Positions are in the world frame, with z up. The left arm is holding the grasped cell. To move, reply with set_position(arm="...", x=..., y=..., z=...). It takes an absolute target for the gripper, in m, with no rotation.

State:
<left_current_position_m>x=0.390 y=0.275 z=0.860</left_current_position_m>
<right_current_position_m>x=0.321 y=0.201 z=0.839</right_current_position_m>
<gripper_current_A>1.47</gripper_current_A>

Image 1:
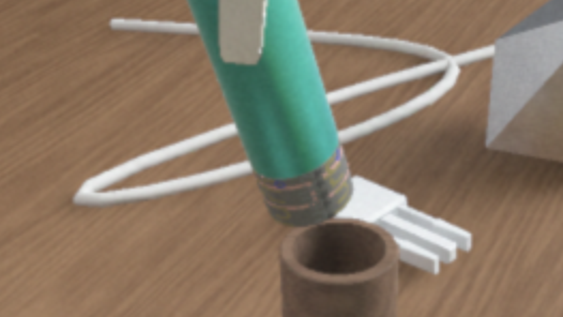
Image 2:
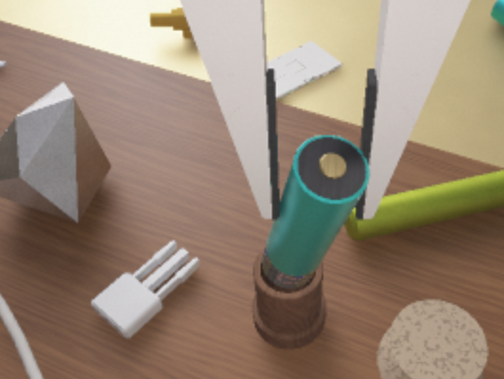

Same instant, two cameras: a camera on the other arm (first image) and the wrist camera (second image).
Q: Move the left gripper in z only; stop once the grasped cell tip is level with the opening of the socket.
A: set_position(arm="left", x=0.390, y=0.275, z=0.847)
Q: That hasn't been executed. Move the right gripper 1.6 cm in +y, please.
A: set_position(arm="right", x=0.321, y=0.217, z=0.839)
